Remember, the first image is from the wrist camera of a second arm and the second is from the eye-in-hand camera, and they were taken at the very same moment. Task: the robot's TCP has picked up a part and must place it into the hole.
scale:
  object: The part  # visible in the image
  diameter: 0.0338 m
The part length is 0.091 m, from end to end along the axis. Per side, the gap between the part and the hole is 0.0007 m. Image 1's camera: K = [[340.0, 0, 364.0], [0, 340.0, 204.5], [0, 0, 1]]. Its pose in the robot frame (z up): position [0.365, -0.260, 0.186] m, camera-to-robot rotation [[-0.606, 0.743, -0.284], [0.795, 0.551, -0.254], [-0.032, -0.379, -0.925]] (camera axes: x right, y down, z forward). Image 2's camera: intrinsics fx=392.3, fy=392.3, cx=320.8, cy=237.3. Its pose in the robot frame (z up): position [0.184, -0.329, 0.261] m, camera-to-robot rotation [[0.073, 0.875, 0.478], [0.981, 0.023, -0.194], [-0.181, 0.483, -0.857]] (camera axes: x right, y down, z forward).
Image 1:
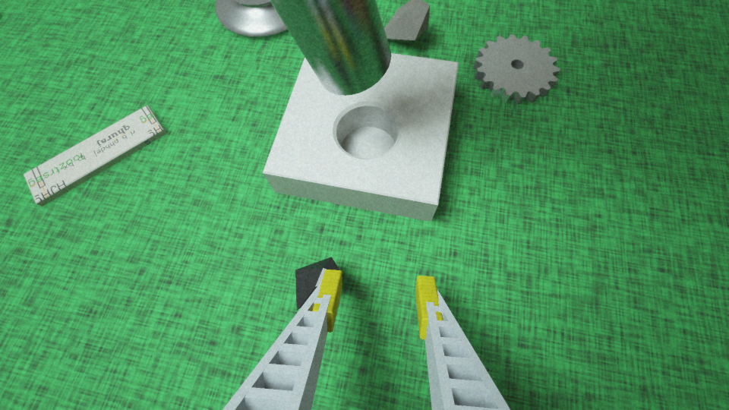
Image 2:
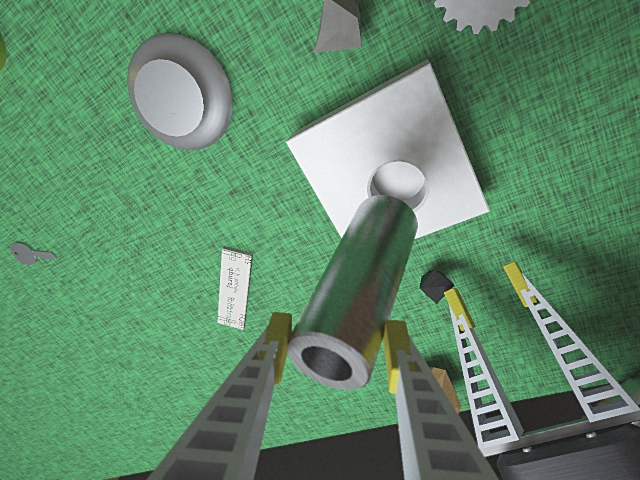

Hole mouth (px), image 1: (367, 129)
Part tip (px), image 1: (353, 63)
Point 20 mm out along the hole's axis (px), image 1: (366, 106)
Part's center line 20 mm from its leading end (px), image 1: (337, 26)
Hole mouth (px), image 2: (397, 189)
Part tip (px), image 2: (386, 221)
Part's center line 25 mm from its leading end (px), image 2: (373, 251)
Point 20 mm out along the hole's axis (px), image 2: (397, 202)
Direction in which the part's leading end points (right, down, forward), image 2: [0.36, -0.61, 0.70]
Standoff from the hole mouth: 45.2 mm
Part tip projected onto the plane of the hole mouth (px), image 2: (388, 189)
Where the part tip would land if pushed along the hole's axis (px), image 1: (358, 124)
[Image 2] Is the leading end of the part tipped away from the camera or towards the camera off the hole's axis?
Towards
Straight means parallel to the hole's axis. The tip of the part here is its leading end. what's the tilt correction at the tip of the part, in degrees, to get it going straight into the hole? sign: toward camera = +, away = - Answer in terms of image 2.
-11°
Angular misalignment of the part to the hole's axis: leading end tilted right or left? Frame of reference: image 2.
Right
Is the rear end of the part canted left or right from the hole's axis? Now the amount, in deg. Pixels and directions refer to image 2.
11 deg left
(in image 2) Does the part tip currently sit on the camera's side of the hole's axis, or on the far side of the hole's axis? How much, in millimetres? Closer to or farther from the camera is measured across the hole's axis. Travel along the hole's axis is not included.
0.5 mm to the far side
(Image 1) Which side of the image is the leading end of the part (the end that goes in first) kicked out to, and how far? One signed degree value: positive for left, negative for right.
-16°
